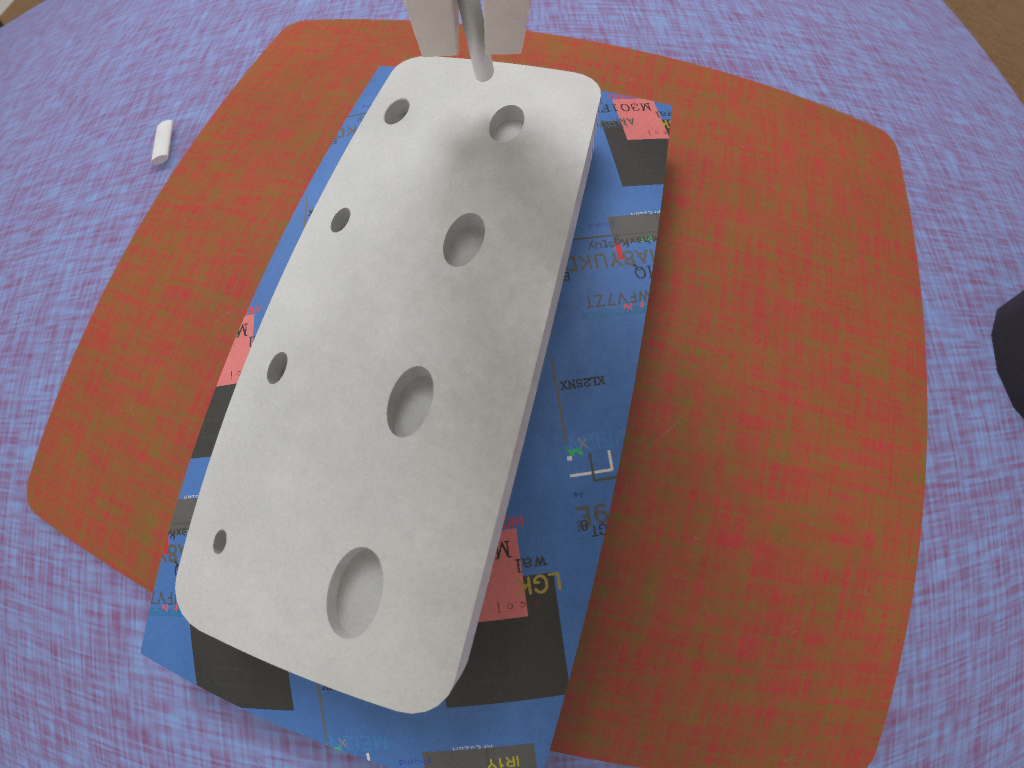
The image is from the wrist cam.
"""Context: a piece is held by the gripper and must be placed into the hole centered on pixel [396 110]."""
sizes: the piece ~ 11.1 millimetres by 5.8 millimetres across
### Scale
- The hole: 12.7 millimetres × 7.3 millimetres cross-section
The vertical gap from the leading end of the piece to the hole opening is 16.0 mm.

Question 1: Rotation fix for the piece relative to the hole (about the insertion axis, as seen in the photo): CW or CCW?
CW
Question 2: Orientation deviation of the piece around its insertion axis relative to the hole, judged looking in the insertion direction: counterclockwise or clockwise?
counterclockwise
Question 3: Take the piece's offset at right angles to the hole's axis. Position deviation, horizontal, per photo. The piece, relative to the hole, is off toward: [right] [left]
Right
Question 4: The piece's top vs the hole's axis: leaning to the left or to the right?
Left
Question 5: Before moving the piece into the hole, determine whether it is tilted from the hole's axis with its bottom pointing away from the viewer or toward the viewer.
Toward
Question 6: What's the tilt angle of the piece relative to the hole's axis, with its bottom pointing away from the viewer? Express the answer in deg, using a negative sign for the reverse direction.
-4
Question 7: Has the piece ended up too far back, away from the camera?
No
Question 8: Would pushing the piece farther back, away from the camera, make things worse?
No
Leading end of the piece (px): (484, 71)
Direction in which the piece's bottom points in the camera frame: [0.13, 0.37, 0.92]
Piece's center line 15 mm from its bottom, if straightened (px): (480, 30)
